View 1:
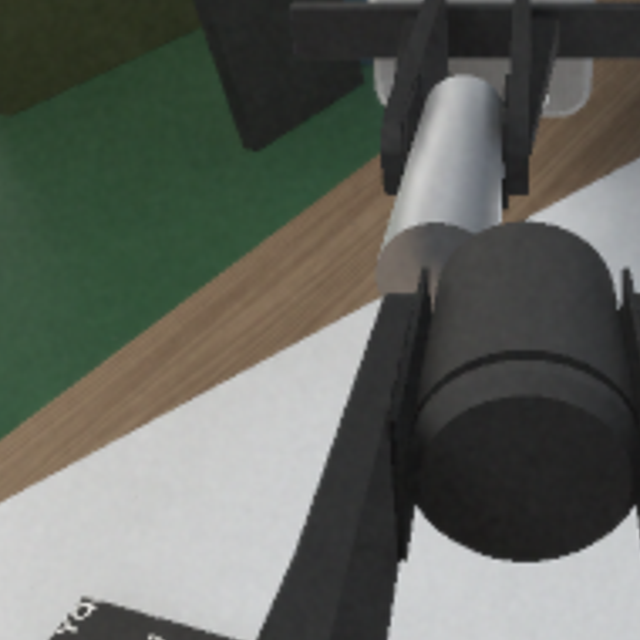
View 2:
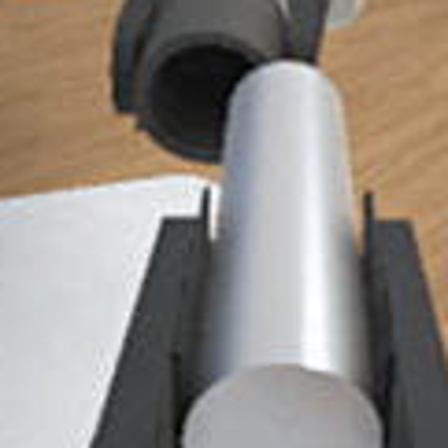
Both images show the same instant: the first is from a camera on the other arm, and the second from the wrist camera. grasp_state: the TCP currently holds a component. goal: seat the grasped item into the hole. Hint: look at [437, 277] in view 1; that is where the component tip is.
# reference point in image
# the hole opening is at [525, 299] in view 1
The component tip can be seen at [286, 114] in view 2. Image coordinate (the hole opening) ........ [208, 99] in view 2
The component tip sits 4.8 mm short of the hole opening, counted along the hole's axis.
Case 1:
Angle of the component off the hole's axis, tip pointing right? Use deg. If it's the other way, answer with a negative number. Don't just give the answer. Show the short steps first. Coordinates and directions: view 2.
Tip at [286, 114]
50 mm back along its center line: [284, 345]
If it were straight, that would be at [279, 346]
The difference has a component of 4.7 px right
At about 10.32 px/mm, that's 4.7 / 10.32 = 0.5 mm
Its tail end leans asin(0.5 / 50) = 1° that way, so its tip points left
Answer: -1

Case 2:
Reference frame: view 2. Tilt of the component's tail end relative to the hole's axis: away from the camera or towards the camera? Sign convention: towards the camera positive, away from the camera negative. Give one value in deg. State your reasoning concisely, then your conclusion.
If it were straight, the component would be seen about 27° from end-on
It's seen about 27° from end-on
Its tail end leans 27 - 27 = 0°
Answer: 0
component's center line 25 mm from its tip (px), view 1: [451, 194]
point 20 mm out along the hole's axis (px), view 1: [525, 225]
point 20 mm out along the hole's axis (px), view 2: [194, 165]
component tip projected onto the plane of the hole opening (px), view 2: [286, 99]
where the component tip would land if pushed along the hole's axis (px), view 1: [433, 297]
